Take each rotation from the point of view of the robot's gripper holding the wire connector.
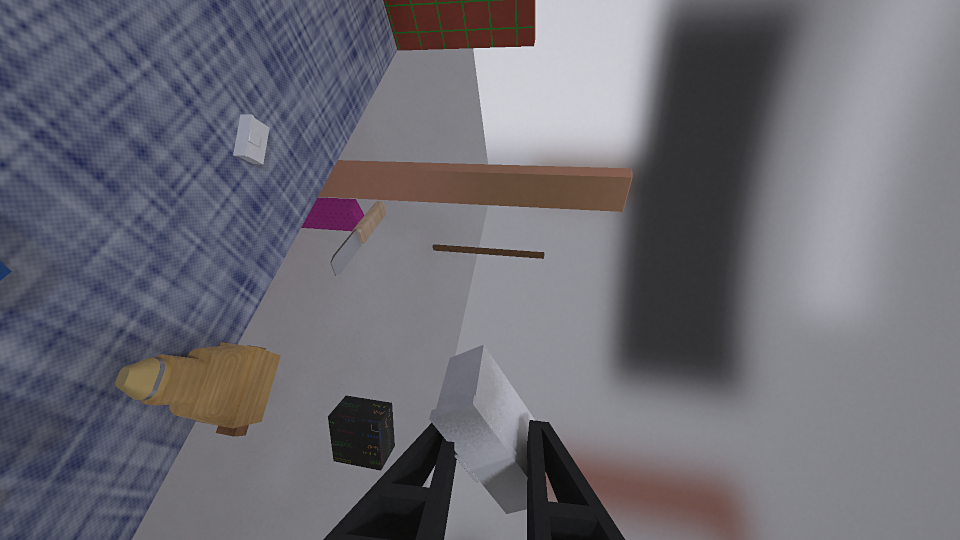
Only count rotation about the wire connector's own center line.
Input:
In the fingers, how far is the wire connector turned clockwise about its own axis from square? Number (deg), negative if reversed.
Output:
-32
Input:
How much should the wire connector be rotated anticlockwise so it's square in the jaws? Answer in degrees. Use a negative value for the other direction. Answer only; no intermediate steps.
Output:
-32
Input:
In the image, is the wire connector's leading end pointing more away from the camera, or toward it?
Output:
Away
